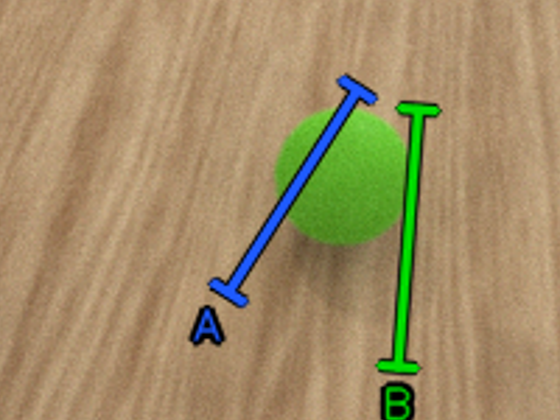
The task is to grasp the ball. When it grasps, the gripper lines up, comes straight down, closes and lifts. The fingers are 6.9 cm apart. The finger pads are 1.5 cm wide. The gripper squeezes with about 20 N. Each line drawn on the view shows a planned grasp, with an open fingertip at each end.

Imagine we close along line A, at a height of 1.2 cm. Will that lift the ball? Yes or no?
Yes
